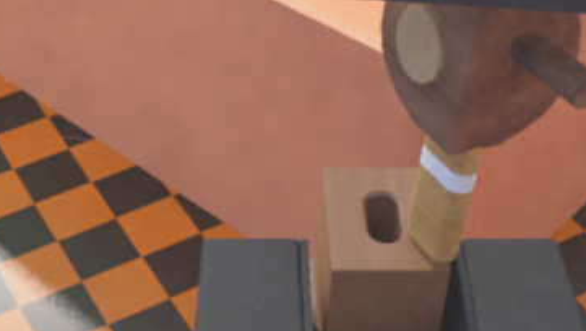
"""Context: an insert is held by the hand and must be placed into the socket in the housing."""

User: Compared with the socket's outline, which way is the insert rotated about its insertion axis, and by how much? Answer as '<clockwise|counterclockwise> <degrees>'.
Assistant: counterclockwise 25.1

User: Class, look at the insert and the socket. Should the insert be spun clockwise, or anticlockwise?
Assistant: clockwise

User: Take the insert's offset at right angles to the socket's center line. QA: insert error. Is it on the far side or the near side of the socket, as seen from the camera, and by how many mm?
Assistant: Near side, 3.0 mm

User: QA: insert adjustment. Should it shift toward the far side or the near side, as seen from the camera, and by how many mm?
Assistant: Far side, 3.0 mm

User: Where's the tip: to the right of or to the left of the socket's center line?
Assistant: right

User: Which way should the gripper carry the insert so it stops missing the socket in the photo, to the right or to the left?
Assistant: It should carry it to the left.

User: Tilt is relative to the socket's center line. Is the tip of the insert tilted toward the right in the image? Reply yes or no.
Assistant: no

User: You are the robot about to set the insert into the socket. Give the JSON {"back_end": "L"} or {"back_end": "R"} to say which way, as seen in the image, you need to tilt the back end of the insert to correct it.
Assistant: {"back_end": "L"}

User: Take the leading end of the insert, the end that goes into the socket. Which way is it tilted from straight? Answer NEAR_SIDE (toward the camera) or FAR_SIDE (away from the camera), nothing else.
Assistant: NEAR_SIDE

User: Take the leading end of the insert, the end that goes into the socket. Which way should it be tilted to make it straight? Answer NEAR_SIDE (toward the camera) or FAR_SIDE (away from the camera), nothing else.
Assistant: FAR_SIDE
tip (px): [431, 243]
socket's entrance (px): [383, 216]
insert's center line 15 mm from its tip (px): [465, 87]
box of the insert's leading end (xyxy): [406, 223, 455, 263]
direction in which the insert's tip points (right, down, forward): [-0.07, 0.79, 0.61]
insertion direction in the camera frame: [0.00, 0.72, 0.70]
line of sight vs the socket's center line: 47.9°

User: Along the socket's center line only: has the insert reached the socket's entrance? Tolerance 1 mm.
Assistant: yes
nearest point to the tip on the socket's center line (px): [384, 212]
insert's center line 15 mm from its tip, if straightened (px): [455, 99]
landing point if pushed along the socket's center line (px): [430, 246]
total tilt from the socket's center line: 7.7°
